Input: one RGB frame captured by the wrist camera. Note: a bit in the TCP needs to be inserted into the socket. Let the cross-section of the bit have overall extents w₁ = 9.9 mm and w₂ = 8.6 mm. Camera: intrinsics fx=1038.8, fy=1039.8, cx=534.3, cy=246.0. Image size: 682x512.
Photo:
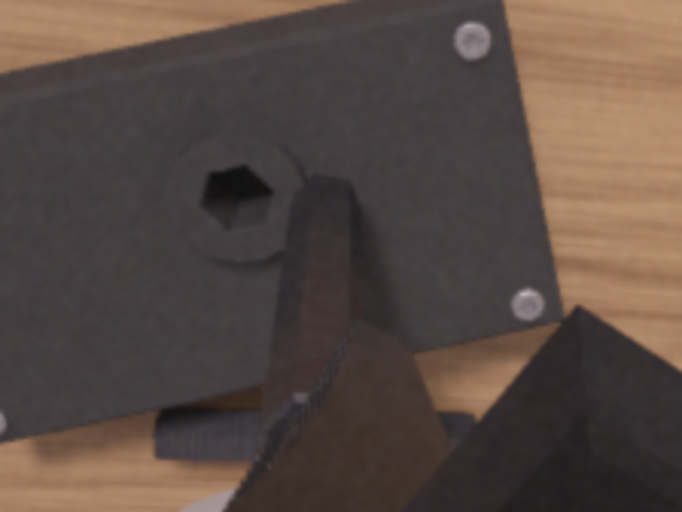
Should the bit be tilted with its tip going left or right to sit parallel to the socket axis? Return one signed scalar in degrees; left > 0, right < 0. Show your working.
Tip at x=327, y=203
30 mm back along its center line: x=321, y=306
If it were straight, that would be at x=309, y=302
The difference has a component of 12.1 px right
At about 8.91 px/mm, that's 12.1 / 8.91 = 1.4 mm
Its tail end leans asin(1.4 / 30) = 3° that way, so its tip points left
So: -3

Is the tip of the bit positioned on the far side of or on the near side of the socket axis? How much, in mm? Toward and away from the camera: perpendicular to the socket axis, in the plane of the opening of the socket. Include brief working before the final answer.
Tip at x=327, y=203, socket at x=237, y=199
Gap along the axis ≈ 3.1 mm
Pushed straight in, it lands at x=328, y=195
Its miss has a component of 28.8 px to the near side
Scale that way ≈ 6.5 px/mm
Offset = 28.8 / 6.5 = 4.4 mm
So: 4.4 mm to the near side

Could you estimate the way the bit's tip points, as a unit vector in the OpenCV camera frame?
[-0.15, -0.43, 0.89]

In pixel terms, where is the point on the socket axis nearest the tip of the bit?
x=234, y=208
